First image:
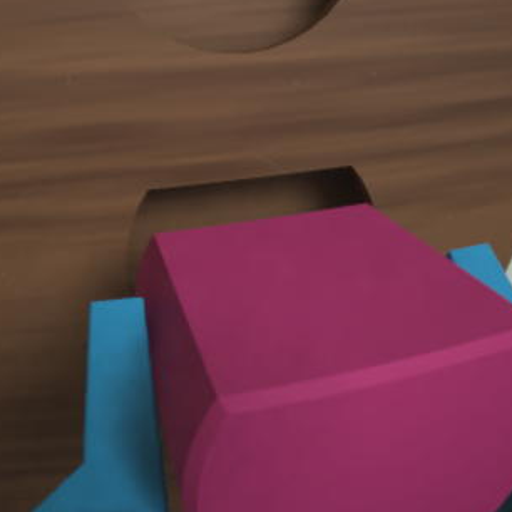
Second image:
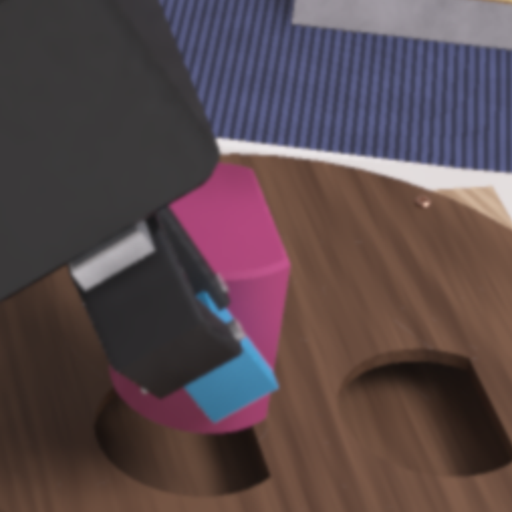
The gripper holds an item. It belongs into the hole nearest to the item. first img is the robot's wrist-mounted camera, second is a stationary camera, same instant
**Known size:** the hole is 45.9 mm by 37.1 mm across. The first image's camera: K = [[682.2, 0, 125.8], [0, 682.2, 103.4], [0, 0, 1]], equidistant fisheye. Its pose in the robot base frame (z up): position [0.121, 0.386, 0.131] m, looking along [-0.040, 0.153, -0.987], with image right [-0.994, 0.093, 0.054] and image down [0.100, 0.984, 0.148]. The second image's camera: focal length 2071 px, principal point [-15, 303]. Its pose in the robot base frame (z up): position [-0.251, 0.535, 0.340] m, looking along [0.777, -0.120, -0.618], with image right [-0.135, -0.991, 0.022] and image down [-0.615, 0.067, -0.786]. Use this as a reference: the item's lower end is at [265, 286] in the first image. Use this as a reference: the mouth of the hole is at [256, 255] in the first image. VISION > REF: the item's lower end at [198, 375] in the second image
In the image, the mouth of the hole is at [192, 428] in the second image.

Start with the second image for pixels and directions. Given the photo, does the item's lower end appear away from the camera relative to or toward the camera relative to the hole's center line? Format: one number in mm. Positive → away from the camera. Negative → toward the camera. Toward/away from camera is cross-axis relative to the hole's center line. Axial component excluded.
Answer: +2.1
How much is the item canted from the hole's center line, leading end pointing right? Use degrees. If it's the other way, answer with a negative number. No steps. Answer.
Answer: -0.6
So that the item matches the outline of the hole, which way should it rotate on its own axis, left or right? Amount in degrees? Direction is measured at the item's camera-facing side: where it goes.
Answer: 0.0°
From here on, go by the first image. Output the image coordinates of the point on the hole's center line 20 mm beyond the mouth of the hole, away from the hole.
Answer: [287, 302]
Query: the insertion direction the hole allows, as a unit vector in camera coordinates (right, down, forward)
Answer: [-0.05, -0.15, 0.99]
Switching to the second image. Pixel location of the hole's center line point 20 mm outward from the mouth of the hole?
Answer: [200, 362]
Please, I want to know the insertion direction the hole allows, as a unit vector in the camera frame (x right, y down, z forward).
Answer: [-0.02, 0.79, 0.62]
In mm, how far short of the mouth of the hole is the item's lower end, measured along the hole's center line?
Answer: 14.4 mm
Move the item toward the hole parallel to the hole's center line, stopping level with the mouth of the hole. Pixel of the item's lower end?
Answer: [193, 422]
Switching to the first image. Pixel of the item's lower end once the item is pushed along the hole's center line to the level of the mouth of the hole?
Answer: [245, 254]
